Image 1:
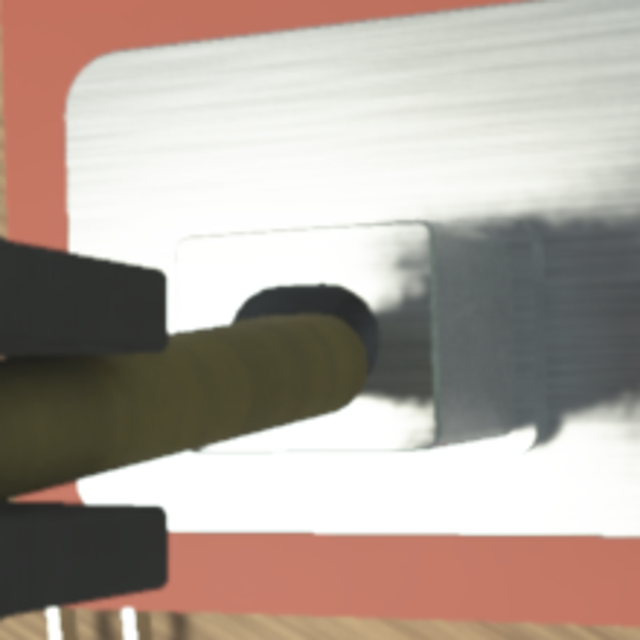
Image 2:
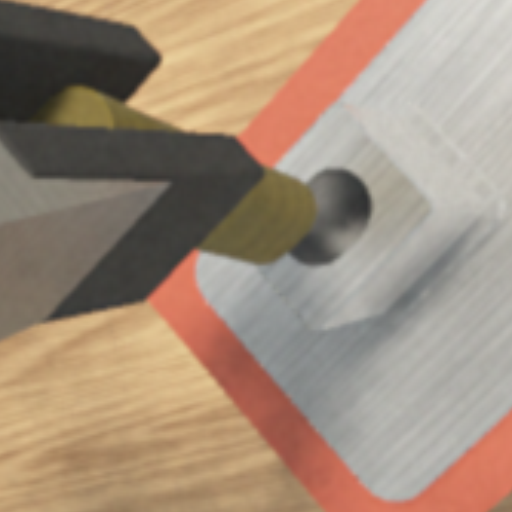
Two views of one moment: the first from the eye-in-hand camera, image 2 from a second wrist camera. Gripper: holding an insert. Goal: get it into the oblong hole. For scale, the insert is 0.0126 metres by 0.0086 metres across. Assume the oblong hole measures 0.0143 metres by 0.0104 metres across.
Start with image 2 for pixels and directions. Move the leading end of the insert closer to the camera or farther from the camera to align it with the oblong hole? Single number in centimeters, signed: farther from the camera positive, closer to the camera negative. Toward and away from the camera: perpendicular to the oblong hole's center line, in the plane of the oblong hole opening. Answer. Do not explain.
-0.4

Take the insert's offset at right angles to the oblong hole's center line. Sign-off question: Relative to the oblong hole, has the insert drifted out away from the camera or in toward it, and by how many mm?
Out away from the camera, 4 mm

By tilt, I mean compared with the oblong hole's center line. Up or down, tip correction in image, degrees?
Up 8°

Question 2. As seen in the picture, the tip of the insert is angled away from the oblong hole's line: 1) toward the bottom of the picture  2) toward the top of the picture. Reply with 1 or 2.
1

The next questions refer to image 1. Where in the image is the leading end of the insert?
(299, 365)

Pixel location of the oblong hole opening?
(301, 340)

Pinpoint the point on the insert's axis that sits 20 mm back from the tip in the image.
(184, 389)

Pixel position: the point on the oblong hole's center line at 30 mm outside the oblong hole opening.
(168, 339)

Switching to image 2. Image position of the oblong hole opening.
(325, 217)

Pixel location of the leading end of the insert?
(275, 221)

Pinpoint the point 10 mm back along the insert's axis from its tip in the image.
(245, 211)

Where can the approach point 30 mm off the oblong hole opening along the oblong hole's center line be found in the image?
(231, 220)

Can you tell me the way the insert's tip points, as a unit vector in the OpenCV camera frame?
[0.49, 0.16, 0.86]

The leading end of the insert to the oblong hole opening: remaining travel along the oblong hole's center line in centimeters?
0.9 cm

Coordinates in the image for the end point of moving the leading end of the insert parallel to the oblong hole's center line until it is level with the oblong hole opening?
(300, 220)

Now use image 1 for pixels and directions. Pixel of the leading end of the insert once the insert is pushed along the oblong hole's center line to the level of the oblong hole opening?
(332, 364)

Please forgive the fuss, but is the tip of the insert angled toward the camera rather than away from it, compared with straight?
Yes

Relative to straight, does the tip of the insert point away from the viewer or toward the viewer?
toward
